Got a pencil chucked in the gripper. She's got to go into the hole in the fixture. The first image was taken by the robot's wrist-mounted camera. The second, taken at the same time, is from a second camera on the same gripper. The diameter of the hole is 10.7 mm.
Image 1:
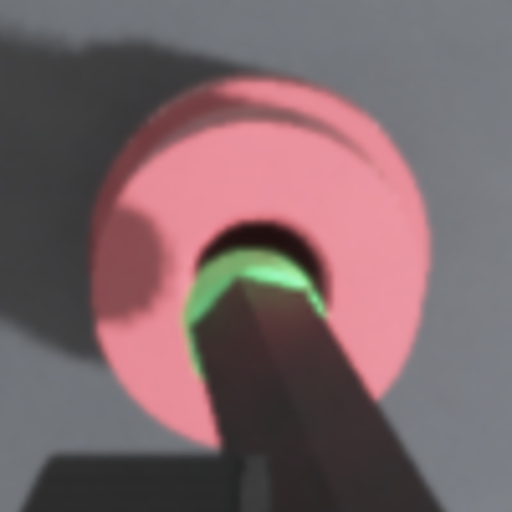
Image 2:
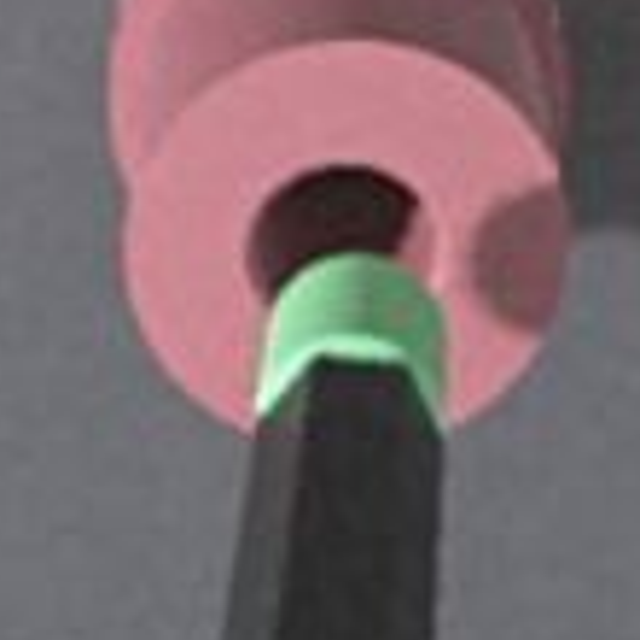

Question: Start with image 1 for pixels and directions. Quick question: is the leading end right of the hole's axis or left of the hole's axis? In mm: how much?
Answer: 0.6 mm left
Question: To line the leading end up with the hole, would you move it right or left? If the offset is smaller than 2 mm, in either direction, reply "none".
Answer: none
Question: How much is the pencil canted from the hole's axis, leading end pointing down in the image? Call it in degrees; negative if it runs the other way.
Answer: 0
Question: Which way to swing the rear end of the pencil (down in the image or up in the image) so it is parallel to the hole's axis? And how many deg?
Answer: 0°
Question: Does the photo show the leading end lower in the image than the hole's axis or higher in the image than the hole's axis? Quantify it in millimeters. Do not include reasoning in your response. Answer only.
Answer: 0.5 mm lower
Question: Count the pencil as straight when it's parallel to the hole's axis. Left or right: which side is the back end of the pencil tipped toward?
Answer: Right
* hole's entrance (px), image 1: (257, 287)
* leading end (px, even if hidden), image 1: (248, 315)
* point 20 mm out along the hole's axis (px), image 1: (255, 326)
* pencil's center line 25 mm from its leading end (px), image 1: (273, 374)
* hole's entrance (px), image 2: (346, 253)
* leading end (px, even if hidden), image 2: (361, 330)
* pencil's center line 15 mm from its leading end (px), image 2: (347, 460)
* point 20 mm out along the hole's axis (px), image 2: (355, 410)
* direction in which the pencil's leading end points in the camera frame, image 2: [0.11, -0.50, 0.86]
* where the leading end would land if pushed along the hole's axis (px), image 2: (355, 244)
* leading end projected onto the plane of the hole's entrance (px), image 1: (250, 293)
